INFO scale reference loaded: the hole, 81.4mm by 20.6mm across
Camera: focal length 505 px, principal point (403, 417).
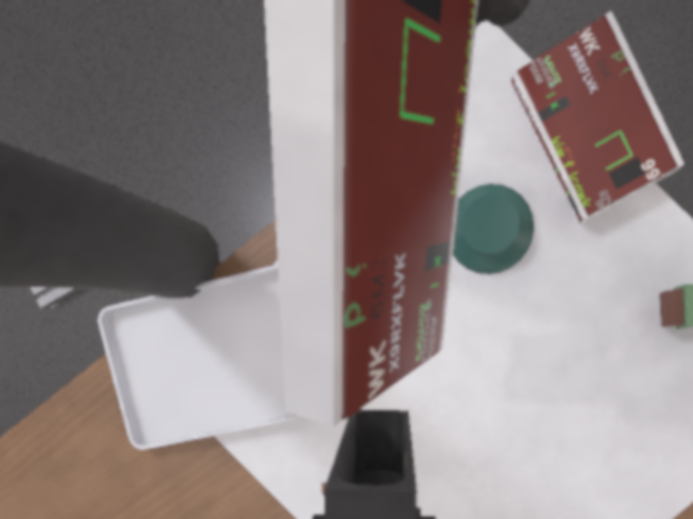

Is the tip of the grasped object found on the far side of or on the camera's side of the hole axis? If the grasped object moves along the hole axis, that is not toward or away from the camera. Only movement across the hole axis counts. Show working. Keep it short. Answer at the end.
Tip at (377, 374), hole at (376, 439)
Gap along the axis ≈ 22.4 mm
Pushed straight in, it lands at (376, 435)
Its miss has a component of 4.2 px away from the camera
Scale that way ≈ 0.85 px/mm
Offset = 4.2 / 0.85 = 4.9 mm
=> far side

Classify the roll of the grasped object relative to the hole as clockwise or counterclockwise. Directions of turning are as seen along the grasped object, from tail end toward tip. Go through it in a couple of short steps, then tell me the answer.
Across its tip, its midline runs from (355, 369) to (400, 380)
Matched to the hole, that would run from (351, 373) to (402, 376)
So it's rolled about 27° clockwise
=> clockwise

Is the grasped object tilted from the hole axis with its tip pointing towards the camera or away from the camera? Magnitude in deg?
away, 12°

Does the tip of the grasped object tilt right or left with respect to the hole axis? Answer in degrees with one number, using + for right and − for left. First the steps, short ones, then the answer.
Tip at (377, 374)
50 mm back along its center line: (383, 224)
If it were straight, that would be at (379, 223)
The difference has a component of 4.3 px right
At about 3.16 px/mm, that's 4.3 / 3.16 = 1.4 mm
Its tail end leans asin(1.4 / 50) = 2° that way, so its tip points left
=> -2

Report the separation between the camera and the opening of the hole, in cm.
18.0 cm

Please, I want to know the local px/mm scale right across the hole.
2.8

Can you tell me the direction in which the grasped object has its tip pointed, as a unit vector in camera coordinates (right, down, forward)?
[-0.06, 0.88, 0.46]
